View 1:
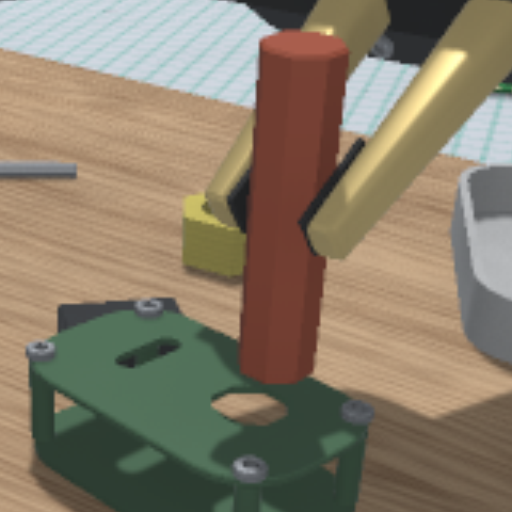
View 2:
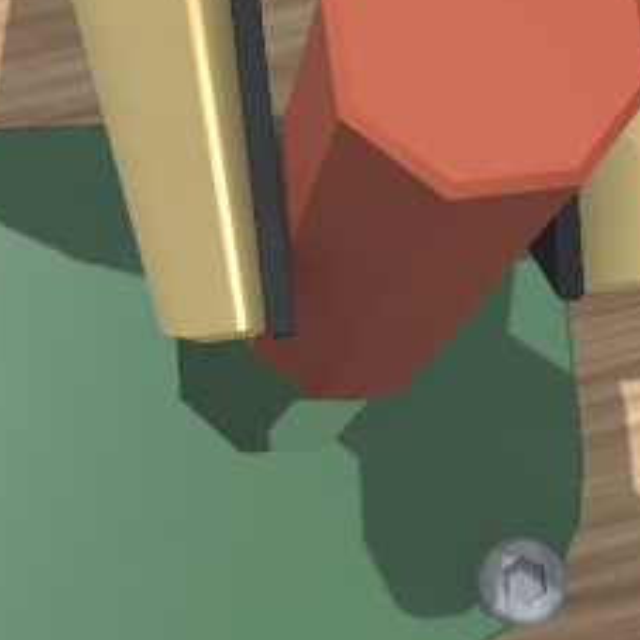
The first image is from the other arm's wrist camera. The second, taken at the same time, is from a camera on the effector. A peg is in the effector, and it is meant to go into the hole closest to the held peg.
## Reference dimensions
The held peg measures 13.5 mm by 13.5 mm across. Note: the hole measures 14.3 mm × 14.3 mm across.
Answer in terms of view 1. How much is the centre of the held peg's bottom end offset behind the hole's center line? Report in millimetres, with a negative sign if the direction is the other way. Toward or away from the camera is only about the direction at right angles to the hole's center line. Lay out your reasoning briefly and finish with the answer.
Bottom at (275, 367), hole at (249, 405)
Gap along the axis ≈ 9.2 mm
Pushed straight in, it lands at (271, 410)
Its miss has a component of 3.3 px toward the viewer
Scale that way ≈ 2.66 px/mm
Offset = 3.3 / 2.66 = 1.2 mm
So: -1.2
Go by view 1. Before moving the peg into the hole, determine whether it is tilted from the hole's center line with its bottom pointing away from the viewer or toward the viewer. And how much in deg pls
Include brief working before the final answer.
Bottom at (275, 367)
50 mm back along its center line: (299, 95)
If it were straight, that would be at (301, 92)
The difference has a component of 2.2 px toward the viewer
At about 1.83 px/mm, that's 2.2 / 1.83 = 1.2 mm
Its top leans asin(1.2 / 50) = 1° that way, so its bottom points away from the viewer
So: Away, 1°
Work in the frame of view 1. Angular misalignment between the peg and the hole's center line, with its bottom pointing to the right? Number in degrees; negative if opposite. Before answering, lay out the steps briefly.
Bottom at (275, 367)
50 mm back along its center line: (299, 95)
If it were straight, that would be at (301, 92)
The difference has a component of 1.1 px to the left
At about 6.24 px/mm, that's 1.1 / 6.24 = 0.2 mm
Its top leans asin(0.2 / 50) = 0° that way
So: 0
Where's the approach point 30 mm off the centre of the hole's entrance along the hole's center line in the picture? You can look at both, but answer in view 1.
(261, 257)
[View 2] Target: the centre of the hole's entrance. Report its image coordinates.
(276, 352)
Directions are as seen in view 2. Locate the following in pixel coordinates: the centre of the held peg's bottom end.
(342, 300)
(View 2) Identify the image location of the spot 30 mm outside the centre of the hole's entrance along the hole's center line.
(309, 257)
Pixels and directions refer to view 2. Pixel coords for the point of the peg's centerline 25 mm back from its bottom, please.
(389, 216)
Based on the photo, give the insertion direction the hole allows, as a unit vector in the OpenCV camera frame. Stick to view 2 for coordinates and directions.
[-0.03, 0.25, 0.97]
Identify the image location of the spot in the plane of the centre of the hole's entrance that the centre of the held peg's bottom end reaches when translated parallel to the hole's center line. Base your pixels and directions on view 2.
(330, 326)
